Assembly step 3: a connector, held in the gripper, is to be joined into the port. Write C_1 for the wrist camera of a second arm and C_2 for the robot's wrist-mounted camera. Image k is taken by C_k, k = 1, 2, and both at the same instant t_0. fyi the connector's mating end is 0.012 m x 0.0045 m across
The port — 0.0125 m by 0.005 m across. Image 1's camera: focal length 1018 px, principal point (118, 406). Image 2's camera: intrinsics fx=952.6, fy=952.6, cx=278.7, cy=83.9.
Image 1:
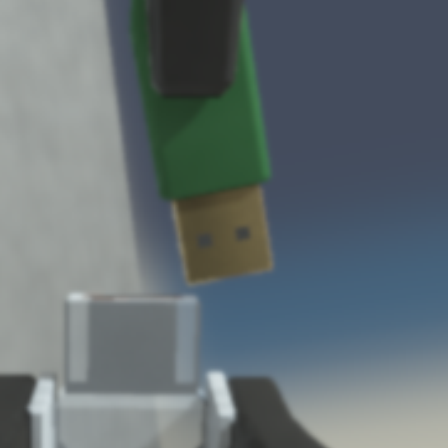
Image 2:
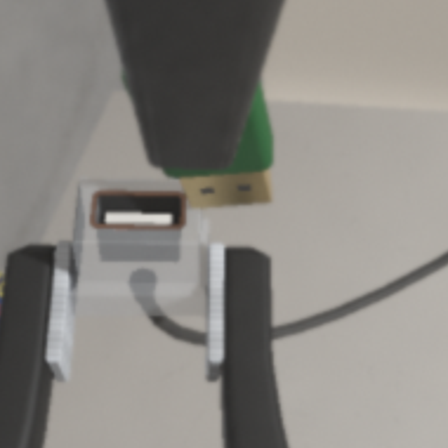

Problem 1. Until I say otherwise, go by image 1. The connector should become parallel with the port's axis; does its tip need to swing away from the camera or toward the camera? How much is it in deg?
4° toward
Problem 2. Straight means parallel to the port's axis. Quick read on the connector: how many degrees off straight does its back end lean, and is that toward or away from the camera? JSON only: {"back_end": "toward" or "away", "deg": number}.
{"back_end": "toward", "deg": 4}
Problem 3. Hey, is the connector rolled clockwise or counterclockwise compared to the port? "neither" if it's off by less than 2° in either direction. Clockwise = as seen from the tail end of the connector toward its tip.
neither
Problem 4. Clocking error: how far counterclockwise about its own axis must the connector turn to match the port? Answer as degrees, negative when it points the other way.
0
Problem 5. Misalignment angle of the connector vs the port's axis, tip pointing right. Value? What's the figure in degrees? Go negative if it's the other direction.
11
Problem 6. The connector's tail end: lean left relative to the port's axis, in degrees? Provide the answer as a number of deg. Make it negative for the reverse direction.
11
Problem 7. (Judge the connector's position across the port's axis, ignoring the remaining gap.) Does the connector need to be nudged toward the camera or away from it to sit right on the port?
Toward it
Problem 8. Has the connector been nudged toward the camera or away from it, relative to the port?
Away from it
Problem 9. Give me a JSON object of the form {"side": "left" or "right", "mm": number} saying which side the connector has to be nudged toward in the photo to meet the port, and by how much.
{"side": "left", "mm": 13}
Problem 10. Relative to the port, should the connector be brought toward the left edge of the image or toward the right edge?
It should be brought toward the left edge.
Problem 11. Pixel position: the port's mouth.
(132, 297)
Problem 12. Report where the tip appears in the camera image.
(228, 275)
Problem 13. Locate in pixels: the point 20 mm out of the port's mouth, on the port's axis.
(134, 151)
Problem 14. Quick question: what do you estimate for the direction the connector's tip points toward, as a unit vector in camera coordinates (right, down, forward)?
[0.19, 0.95, 0.24]
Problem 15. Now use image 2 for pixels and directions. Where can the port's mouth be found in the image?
(138, 209)
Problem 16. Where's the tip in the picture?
(231, 193)
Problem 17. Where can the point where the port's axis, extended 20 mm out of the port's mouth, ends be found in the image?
(134, 134)
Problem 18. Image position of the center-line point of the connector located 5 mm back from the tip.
(226, 177)
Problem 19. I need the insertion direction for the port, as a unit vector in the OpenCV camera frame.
[-0.09, 0.60, 0.79]
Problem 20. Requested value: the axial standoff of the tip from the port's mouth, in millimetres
3
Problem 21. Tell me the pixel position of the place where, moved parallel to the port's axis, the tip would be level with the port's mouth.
(230, 203)
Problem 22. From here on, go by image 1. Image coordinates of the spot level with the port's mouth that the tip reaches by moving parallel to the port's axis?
(228, 297)
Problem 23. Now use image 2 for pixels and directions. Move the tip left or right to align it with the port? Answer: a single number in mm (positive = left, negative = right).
14
